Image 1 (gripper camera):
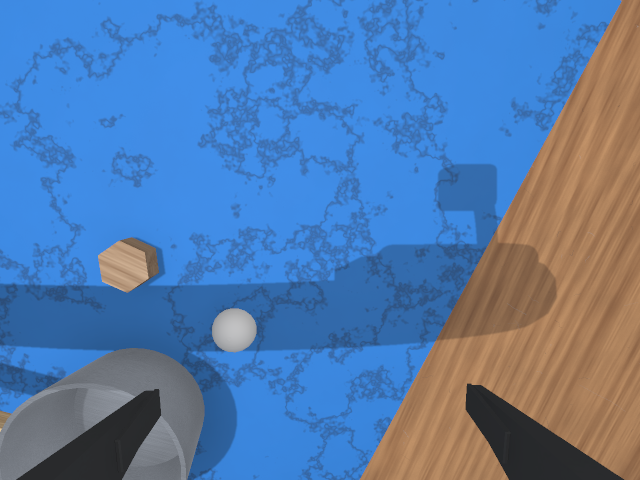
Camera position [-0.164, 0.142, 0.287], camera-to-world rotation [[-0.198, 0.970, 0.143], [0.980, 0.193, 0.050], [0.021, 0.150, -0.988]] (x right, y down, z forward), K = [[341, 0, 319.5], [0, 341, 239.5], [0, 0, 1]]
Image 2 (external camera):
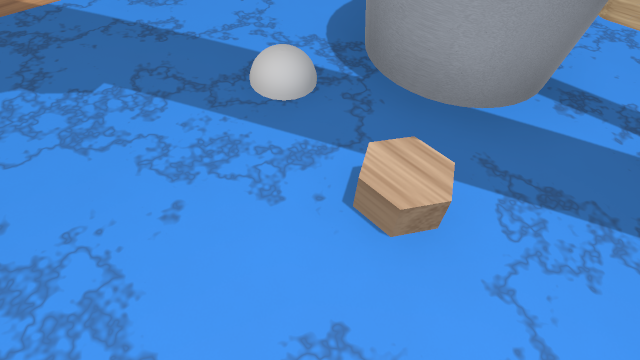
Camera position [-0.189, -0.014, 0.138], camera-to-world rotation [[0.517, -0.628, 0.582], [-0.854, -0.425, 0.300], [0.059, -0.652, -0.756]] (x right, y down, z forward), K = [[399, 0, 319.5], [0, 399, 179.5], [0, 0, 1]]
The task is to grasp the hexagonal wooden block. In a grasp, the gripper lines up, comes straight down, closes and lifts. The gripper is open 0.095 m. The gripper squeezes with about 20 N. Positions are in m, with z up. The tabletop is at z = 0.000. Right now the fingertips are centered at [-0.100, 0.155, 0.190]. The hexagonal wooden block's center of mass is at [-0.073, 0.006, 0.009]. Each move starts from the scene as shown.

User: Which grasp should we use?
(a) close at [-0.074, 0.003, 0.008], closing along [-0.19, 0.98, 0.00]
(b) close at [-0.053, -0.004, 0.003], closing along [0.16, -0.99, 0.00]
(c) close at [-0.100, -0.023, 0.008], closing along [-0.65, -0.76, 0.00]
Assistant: (a)

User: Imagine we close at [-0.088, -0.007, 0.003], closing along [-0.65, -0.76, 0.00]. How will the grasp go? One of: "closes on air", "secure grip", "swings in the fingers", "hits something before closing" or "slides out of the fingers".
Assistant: secure grip

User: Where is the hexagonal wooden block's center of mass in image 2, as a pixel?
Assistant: [403, 184]

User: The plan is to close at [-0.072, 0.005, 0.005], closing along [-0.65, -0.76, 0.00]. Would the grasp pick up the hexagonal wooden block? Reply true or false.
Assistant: true

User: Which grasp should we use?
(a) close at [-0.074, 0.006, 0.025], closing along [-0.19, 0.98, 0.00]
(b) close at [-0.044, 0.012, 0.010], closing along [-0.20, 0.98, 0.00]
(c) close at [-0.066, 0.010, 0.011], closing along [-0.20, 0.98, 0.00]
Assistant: (c)
